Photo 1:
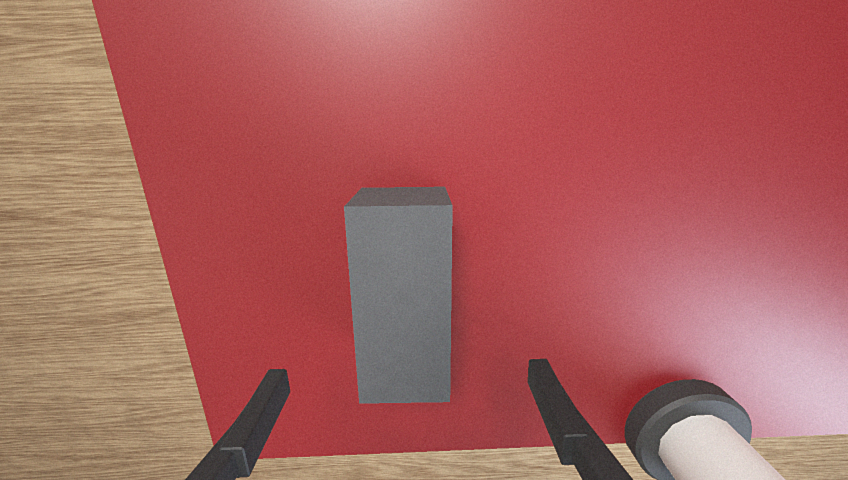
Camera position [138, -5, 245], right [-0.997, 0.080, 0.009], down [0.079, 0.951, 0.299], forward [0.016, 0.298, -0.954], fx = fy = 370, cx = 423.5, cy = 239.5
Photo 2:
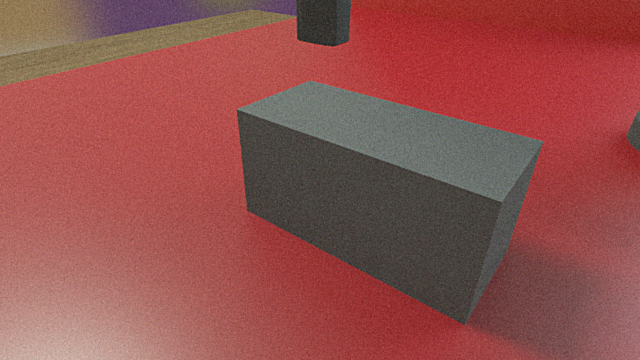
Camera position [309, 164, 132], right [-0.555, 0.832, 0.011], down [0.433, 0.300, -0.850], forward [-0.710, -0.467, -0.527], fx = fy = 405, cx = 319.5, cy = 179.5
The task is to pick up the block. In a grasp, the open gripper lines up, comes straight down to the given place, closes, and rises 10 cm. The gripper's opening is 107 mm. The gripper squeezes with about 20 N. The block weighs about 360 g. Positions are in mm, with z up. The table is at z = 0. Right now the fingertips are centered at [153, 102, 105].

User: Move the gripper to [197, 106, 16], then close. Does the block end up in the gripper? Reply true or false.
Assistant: false

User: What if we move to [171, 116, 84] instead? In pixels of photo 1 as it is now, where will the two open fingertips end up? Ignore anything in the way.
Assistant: [273, 379] and [481, 371]

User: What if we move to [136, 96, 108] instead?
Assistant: [320, 372] and [567, 362]

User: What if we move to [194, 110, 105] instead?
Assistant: [202, 401] and [436, 392]
